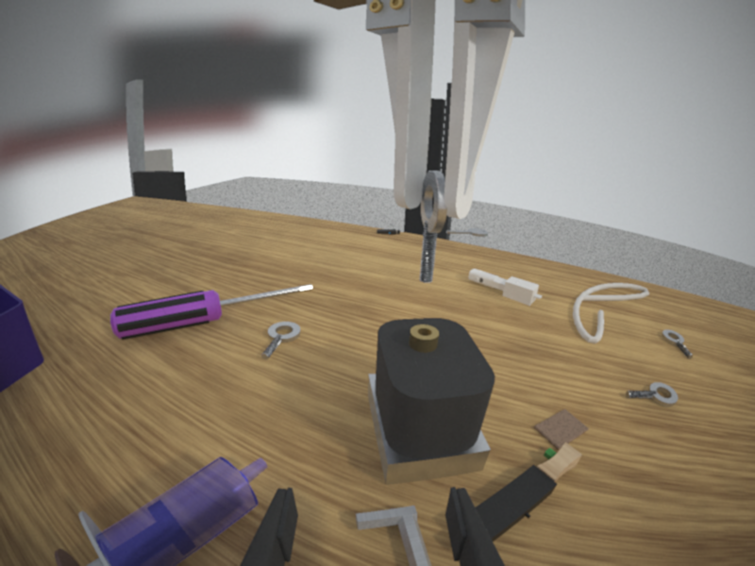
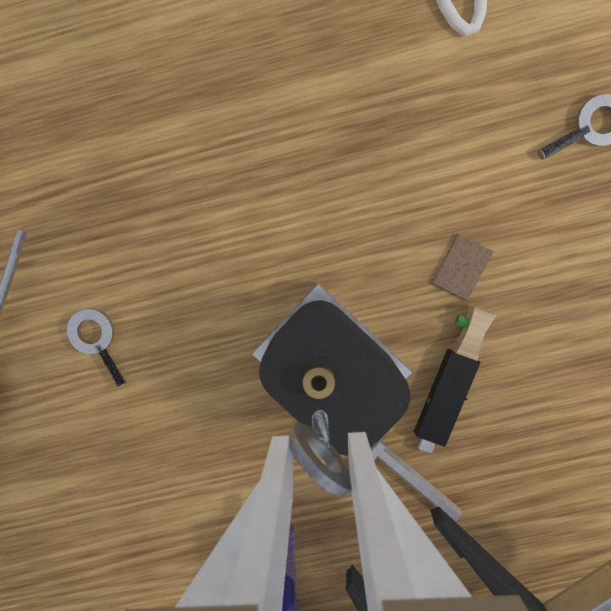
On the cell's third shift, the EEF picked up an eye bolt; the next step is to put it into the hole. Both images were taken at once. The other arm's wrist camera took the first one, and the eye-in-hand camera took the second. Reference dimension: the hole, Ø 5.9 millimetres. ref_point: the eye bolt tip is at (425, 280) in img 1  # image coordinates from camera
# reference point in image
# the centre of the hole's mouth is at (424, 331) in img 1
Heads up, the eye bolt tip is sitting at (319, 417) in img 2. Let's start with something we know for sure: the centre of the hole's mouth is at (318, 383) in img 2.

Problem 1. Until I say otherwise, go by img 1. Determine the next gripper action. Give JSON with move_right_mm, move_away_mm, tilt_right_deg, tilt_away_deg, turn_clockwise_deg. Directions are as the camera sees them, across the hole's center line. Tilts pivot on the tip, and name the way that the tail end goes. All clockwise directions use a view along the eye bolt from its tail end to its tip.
{"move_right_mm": 1.7, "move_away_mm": 3.6, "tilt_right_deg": 0, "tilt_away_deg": 0, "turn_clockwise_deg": 0}
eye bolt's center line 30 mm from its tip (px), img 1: (433, 199)
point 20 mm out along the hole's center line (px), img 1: (429, 286)
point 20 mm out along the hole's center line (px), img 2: (319, 401)
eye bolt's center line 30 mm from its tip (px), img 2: (320, 460)
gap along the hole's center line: 23.9 mm
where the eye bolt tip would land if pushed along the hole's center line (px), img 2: (319, 393)
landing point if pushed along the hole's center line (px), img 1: (419, 336)
